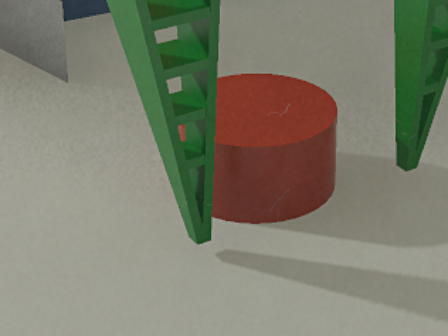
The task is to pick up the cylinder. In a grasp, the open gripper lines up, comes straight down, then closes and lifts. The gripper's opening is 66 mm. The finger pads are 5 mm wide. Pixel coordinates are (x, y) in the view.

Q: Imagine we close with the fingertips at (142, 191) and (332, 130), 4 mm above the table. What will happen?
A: It's held firmly, and lifts cleanly.
